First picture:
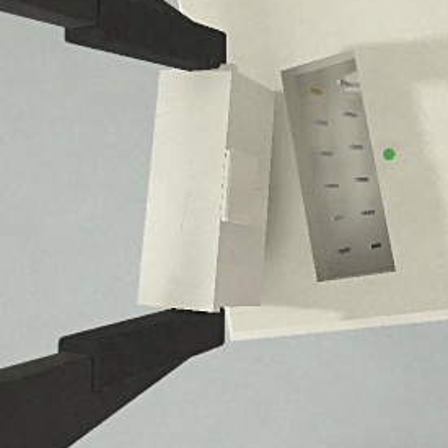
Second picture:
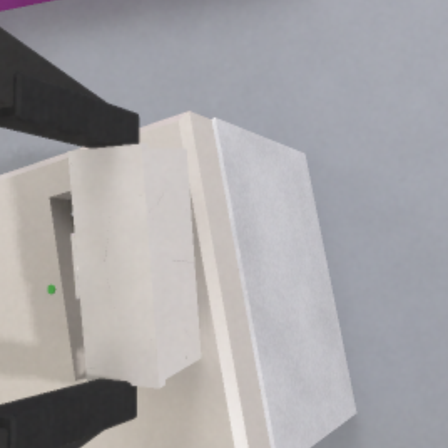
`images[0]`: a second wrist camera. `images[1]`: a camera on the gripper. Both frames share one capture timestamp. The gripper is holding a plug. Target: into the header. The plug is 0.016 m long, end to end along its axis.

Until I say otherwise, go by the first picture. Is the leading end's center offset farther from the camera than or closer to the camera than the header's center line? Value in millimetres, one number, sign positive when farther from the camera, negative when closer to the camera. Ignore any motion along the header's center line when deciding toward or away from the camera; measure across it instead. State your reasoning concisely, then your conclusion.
The first picture: leading end at [234, 196], header at [335, 166]
The second picture: leading end at [161, 254], header at [89, 281]
Let g be the gap along the axis, d the offset away from the first picture's camera, and s the offset downward in the first picture
s ≈ 5.6 mm
In the first picture it looks 18.3 mm out along the axis: 0.39 g + 0.92 d - 0.05 s = 18.3
In the second picture it looks -13.7 mm out along the axis: 0.6 g - 0.8 d - 0.05 s = -13.7
Solving: g = 2.9 mm, d = 19.0 mm
=> 19.0
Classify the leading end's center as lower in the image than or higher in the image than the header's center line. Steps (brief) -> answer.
Leading end at [234, 196], header at [335, 166]
Gap along the axis ≈ 2.9 mm
Pushed straight in, it lands at [242, 196]
Its miss has a component of 30.3 px down in the image
Scale that way ≈ 5.44 px/mm
Offset = 30.3 / 5.44 = 5.6 mm
=> lower
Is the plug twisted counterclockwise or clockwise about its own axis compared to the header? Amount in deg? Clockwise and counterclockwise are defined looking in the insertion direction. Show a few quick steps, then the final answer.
Across its leading end, its midline runs from [226, 302] to [242, 95]
Matched to the header, that would run from [244, 302] to [226, 97]
So it's rolled about 11° clockwise
=> clockwise, 11°
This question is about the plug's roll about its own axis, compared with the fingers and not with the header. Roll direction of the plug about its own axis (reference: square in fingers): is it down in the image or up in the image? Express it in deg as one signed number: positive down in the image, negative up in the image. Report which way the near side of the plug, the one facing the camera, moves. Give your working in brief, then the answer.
Across its leading end, its midline runs from [226, 302] to [242, 95]
Square in the fingers, that would run from [226, 302] to [243, 95]
So it's rolled about 0°
=> 0
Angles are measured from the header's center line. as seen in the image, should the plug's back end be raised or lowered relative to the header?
it should be lowered.
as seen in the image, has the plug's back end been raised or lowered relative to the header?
it's been raised.
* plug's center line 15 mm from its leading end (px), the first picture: [189, 185]
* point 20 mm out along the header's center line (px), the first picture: [284, 163]
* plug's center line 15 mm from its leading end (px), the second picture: [117, 266]
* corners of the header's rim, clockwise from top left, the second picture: [49, 197], [104, 180], [133, 372], [75, 380]
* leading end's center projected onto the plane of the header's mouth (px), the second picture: [168, 254]
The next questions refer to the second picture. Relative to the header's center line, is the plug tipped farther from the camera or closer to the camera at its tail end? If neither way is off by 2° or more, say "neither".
neither
